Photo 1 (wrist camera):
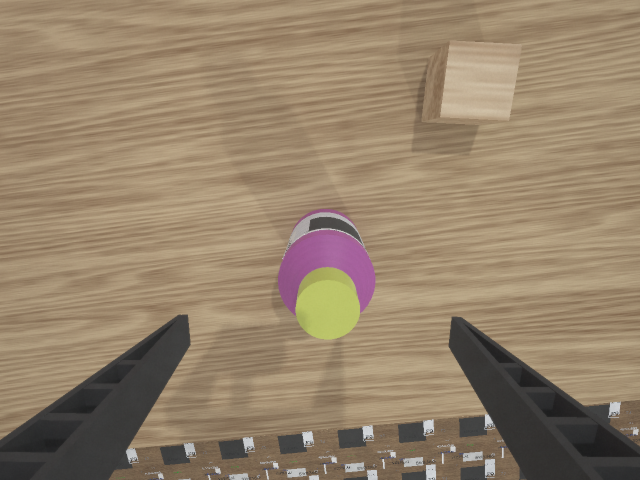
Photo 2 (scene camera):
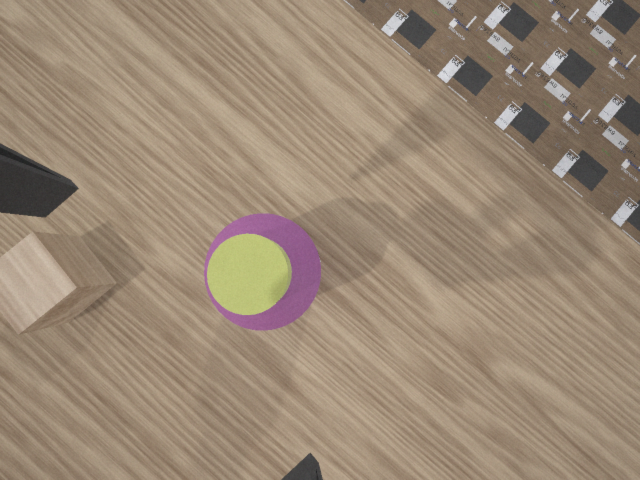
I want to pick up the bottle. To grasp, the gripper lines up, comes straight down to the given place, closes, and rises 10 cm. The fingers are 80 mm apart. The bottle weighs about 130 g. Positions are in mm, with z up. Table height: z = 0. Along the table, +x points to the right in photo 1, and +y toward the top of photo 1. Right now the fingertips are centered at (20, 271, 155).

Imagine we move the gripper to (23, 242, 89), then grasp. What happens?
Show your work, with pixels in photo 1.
Open fingertips: (247, 317) and (405, 319)
Their height above the table: 89 mm
Way in: clear.
The fingers overlap it by 23 mm from their tips.
They meet a corner or a slope.
That's too steep for friction to hold.
Answer: It slips out of the fingers as they lift.

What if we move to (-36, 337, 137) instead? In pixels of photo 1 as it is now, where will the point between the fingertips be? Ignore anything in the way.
(139, 109)

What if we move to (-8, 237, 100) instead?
(260, 338)

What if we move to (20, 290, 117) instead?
(320, 239)

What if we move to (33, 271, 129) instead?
(353, 297)
